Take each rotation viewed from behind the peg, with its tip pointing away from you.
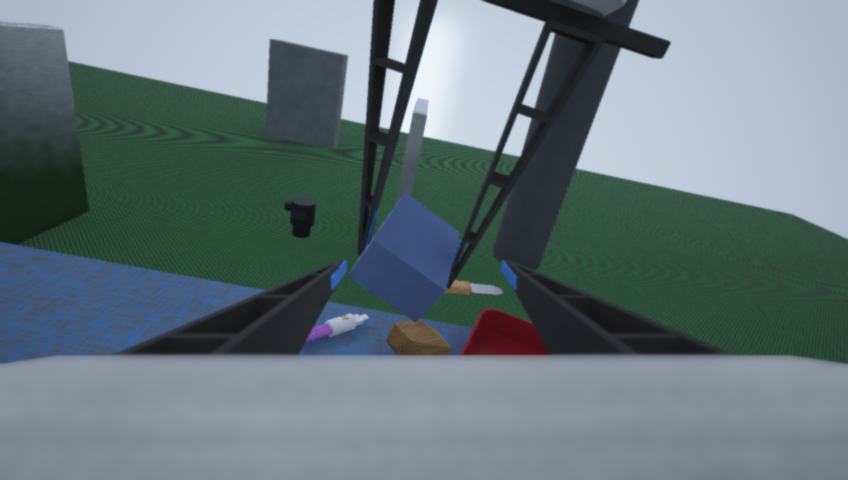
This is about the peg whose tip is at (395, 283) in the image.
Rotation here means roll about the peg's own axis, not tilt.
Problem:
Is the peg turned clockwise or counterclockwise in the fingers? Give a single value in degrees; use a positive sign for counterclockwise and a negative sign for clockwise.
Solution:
18
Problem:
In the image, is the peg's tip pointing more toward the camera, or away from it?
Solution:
toward
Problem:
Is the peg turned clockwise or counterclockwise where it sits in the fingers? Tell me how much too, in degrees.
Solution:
counterclockwise, 18 deg
